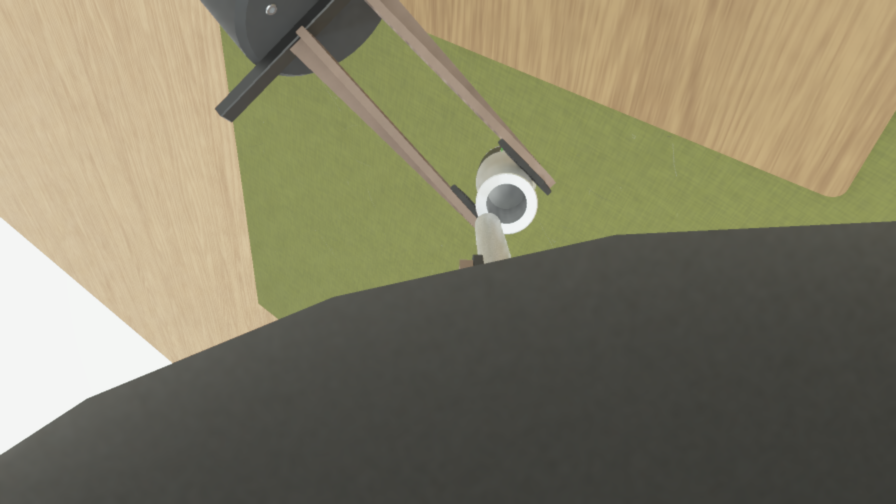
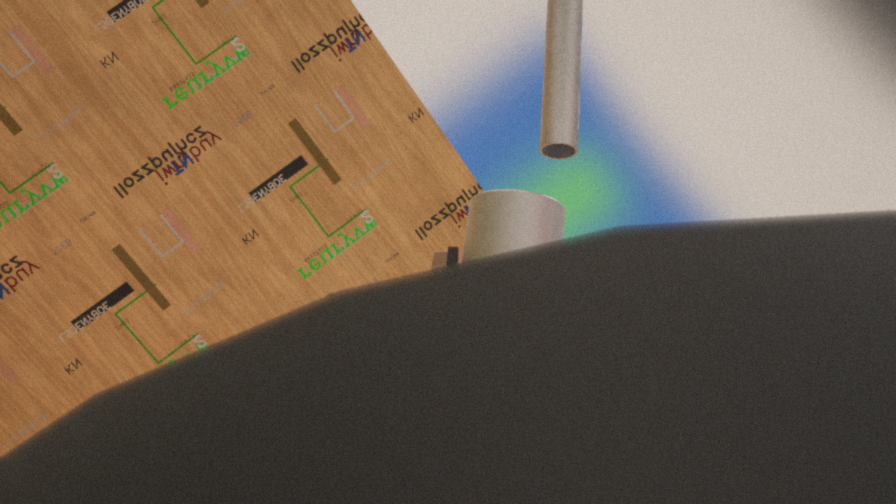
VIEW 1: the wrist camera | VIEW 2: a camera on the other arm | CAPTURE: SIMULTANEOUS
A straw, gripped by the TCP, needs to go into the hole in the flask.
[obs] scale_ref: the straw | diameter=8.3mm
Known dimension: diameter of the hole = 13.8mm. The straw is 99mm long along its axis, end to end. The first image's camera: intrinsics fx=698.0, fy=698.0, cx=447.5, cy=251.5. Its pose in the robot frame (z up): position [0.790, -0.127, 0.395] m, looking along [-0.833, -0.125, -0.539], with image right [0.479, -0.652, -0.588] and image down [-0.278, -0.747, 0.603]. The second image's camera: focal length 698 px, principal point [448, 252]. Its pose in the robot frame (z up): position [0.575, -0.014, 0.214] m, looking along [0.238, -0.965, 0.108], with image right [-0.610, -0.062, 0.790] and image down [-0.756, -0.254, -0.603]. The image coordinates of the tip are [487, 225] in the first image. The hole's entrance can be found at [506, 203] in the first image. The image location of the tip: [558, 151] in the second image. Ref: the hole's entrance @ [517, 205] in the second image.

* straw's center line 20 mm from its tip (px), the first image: [490, 239]
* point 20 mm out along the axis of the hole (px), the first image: [506, 214]
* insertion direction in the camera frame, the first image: [0.08, -0.23, 0.97]
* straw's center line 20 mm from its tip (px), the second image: [562, 71]
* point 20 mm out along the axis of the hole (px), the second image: [526, 120]
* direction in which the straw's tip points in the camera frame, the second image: [-0.09, 0.95, -0.29]
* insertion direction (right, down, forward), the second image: [-0.13, 0.96, -0.24]
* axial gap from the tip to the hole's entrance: 13 mm
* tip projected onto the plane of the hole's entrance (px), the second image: [553, 209]
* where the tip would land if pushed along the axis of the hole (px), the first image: [488, 218]
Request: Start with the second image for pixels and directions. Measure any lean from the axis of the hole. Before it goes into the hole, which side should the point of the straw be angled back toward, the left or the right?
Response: It should be angled back toward the left.
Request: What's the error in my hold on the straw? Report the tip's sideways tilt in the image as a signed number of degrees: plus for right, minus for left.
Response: 3°
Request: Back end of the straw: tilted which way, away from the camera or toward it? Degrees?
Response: Away from the camera, 2°
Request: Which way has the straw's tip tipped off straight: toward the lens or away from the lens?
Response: Toward the lens, by 2°.
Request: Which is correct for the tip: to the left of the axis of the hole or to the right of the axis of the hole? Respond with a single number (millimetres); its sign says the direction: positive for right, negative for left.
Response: 8
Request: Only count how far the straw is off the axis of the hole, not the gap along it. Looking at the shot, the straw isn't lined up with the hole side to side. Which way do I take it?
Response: Left
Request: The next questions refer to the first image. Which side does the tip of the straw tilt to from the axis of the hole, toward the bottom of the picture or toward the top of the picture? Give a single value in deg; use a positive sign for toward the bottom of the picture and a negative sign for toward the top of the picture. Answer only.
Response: 0
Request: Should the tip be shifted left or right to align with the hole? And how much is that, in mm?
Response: 6 mm right
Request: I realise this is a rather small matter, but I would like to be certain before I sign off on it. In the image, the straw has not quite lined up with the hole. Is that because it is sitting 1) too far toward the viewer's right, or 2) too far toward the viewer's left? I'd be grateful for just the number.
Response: 2
